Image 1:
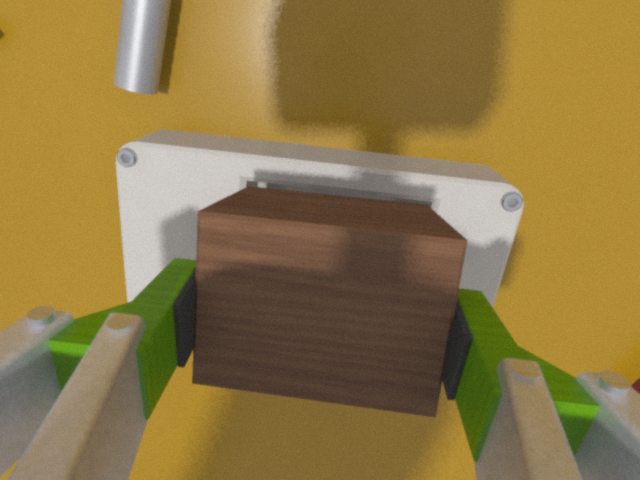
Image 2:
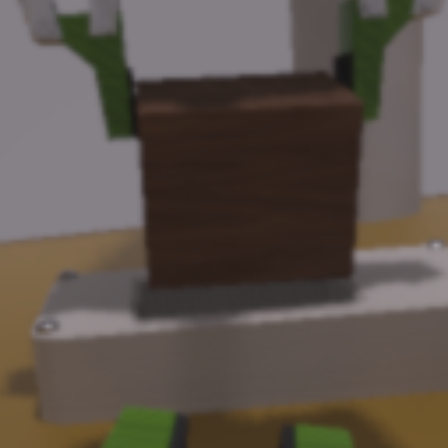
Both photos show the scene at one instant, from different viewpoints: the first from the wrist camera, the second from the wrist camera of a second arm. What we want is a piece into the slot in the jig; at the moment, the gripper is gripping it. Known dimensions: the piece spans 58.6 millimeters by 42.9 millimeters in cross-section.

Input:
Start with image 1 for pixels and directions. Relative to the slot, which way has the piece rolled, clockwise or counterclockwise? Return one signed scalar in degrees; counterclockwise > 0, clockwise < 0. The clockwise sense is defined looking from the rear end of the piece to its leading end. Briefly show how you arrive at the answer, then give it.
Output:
Across its leading end, its midline runs from [247, 247] to [414, 266]
Matched to the slot, that would run from [247, 246] to [414, 268]
So it's rolled about 1° counterclockwise
=> 1

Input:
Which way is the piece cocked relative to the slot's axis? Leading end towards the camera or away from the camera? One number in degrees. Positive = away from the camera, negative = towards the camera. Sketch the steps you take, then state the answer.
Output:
If it were straight, the piece would be seen about 26° from end-on
It's seen about 16° from end-on
Its rear end leans 26 - 16 = 10° towards the camera, so its leading end points away from the camera
=> 10

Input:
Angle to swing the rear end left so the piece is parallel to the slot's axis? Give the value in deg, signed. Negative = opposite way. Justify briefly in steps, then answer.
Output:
Leading end at [329, 257]
50 mm back along its center line: [319, 317]
If it were straight, that would be at [322, 351]
The difference has a component of 4.9 px left
At about 4.36 px/mm, that's 4.9 / 4.36 = 1.1 mm
Its rear end leans asin(1.1 / 50) = 1° that way, so its leading end points right
=> -1

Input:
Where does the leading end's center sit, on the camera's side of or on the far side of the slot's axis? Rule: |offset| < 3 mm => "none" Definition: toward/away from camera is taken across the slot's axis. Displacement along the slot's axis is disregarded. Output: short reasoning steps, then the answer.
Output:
Image 1: leading end at [329, 257], slot at [330, 256]
Image 2: leading end at [242, 256], slot at [240, 287]
Let g be the gap along the axis, d the offset away from image 1's camera, and s the offset to the right in image 1
s ≈ -0.2 mm
In image 1 it looks 0.1 mm out along the axis: 0.44 g + 0.9 d = 0.1
In image 2 it looks 9.3 mm out along the axis: 0.97 g + 0.25 d - 0.03 s = 9.3
Solving: g = 10.9 mm, d = -5.2 mm
=> Camera's side

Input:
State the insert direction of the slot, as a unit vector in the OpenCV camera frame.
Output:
[0.08, -0.38, 0.92]

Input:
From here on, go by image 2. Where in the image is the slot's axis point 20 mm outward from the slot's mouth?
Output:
[237, 224]

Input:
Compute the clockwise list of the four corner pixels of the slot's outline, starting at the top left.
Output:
[138, 277], [326, 261], [362, 298], [136, 318]

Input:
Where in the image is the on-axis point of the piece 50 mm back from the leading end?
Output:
[241, 90]

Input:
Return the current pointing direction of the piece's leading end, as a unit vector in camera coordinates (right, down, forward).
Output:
[0.03, 0.89, 0.46]

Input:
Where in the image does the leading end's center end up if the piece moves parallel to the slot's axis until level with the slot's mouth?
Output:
[243, 291]

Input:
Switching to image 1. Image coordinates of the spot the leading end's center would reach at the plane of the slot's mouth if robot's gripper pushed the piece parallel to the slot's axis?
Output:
[330, 243]

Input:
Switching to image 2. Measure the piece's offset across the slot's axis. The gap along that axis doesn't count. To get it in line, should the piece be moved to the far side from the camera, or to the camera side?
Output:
To the far side from the camera, 5.2 mm.

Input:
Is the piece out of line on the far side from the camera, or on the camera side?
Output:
On the camera side, 5.2 mm.
